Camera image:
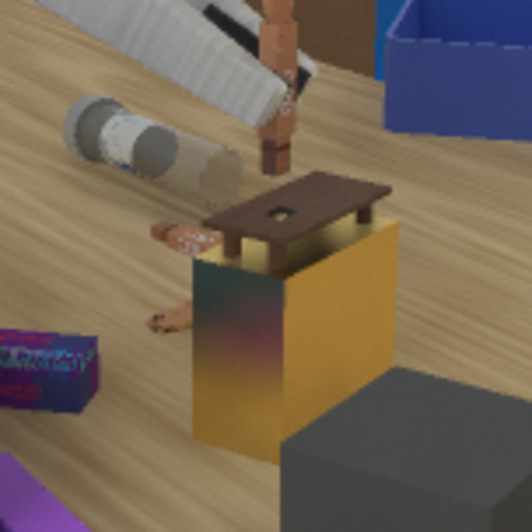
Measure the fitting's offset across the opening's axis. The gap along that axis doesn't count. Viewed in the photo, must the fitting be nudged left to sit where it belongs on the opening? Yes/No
No

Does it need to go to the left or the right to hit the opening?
right

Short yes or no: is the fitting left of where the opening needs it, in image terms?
Yes
